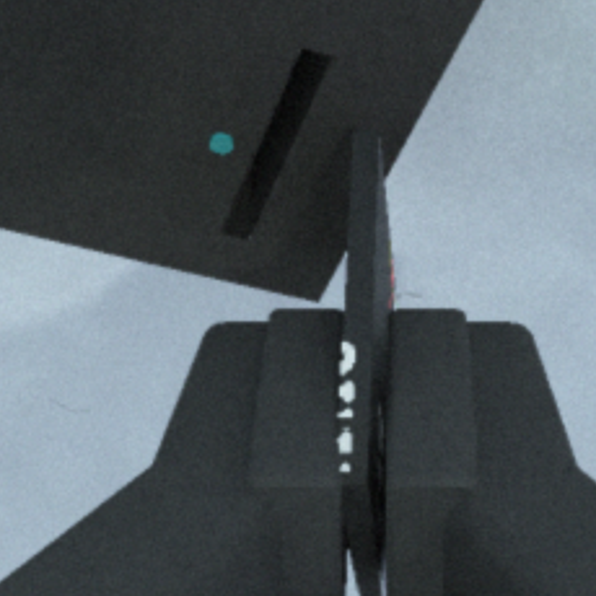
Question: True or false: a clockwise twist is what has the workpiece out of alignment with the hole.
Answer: False

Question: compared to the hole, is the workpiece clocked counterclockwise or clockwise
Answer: counterclockwise

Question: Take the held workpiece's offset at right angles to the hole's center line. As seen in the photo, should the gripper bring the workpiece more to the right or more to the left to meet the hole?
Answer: It should bring it more to the left.

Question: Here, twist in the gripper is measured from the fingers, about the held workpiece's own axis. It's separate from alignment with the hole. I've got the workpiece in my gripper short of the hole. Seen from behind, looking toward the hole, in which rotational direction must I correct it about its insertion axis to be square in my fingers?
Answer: Clockwise

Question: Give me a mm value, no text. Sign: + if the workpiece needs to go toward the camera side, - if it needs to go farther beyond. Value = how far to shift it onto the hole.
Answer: 6
